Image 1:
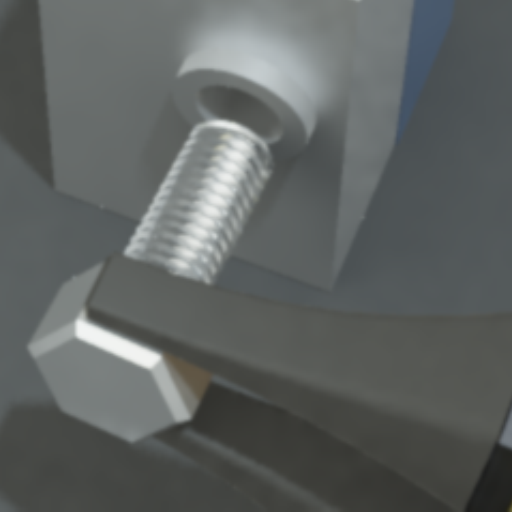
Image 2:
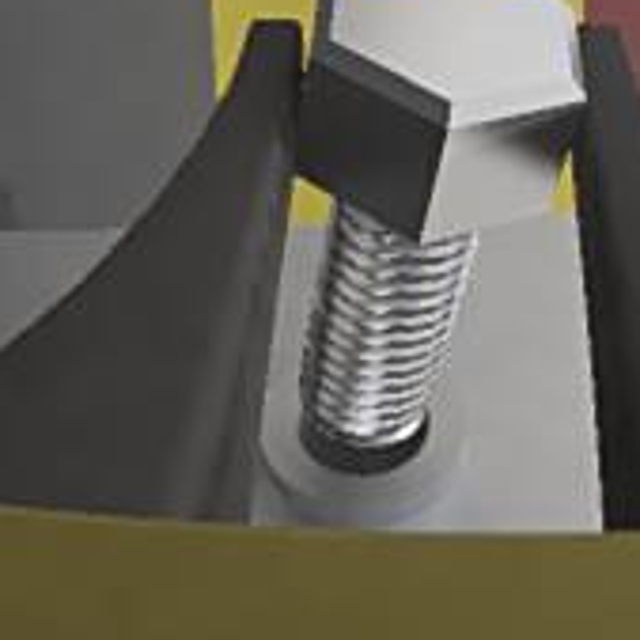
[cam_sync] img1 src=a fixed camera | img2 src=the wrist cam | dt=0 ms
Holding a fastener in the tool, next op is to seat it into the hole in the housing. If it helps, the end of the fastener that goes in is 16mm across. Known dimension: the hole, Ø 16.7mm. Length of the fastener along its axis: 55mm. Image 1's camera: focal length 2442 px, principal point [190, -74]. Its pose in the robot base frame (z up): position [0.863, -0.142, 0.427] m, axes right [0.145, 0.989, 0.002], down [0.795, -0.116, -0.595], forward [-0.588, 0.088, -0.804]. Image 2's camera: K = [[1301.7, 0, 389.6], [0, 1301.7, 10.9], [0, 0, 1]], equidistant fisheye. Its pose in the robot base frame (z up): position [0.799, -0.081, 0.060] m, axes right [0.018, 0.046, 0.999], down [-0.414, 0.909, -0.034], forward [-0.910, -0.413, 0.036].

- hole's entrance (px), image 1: [239, 115]
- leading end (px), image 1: [232, 150]
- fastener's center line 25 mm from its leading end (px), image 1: [177, 253]
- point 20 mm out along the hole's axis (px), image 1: [195, 206]
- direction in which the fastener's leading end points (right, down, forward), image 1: [0.38, -0.63, 0.68]
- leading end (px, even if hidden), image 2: [362, 396]
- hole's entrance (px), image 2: [362, 422]
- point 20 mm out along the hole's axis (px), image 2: [358, 315]
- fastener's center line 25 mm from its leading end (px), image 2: [397, 250]
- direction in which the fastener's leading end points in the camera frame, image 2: [-0.16, 0.82, 0.55]
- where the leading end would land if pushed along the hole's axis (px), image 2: [363, 432]
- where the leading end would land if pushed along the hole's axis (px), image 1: [248, 118]
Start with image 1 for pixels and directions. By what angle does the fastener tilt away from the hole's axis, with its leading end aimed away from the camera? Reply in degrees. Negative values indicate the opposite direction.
10
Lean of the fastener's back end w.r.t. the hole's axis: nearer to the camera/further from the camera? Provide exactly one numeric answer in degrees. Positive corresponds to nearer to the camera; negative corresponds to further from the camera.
10
